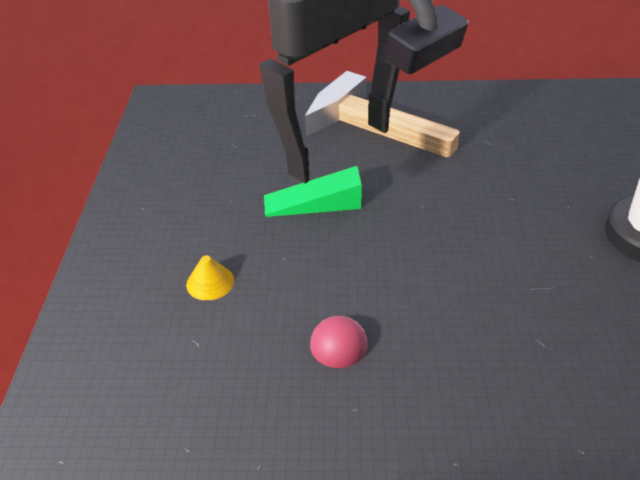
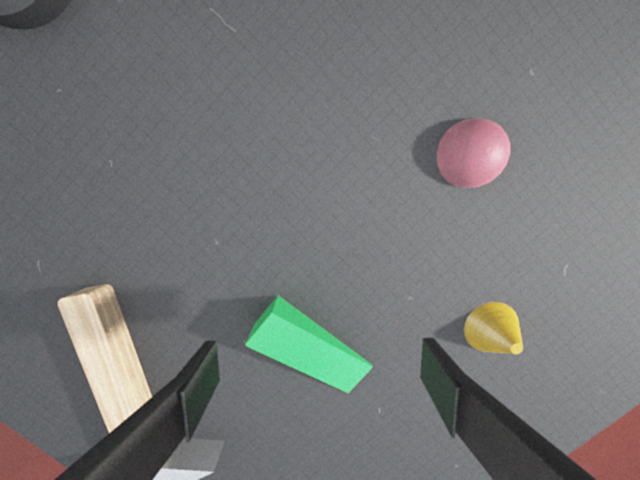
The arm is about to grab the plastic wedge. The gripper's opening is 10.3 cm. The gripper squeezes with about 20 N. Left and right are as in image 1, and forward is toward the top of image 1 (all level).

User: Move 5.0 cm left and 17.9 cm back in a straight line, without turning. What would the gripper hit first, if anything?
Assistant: Nothing
